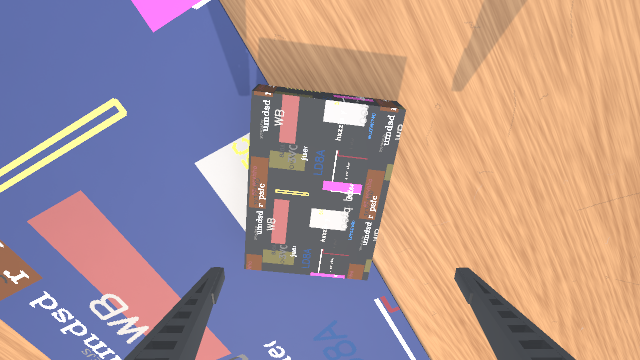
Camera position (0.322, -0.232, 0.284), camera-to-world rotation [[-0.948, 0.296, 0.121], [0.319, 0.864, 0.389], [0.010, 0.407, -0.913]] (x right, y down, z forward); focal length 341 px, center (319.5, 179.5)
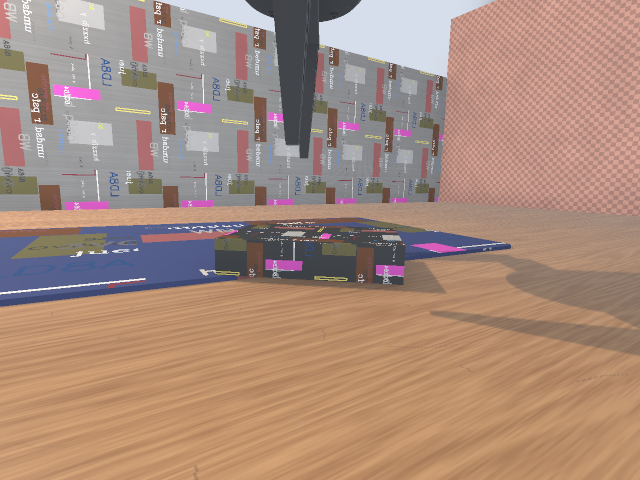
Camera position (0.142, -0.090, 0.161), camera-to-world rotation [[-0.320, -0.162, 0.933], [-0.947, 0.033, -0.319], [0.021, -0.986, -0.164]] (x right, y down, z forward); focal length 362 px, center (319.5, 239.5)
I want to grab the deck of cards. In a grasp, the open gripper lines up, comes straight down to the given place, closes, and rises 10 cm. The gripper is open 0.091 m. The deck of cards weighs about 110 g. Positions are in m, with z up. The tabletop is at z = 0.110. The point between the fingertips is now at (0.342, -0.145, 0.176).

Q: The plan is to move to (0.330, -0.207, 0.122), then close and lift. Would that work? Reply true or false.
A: false

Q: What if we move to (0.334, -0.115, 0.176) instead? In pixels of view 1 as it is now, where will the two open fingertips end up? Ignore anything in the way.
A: (271, 320) and (484, 320)

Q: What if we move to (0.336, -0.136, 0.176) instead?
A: (249, 286) and (474, 286)

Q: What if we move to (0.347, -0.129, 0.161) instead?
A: (237, 282) and (437, 282)

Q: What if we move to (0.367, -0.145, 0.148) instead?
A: (190, 249) and (381, 249)

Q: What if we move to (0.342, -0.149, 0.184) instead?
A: (214, 279) and (461, 279)

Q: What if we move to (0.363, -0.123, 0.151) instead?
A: (217, 284) and (402, 284)

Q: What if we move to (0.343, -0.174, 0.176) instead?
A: (187, 213) and (438, 214)
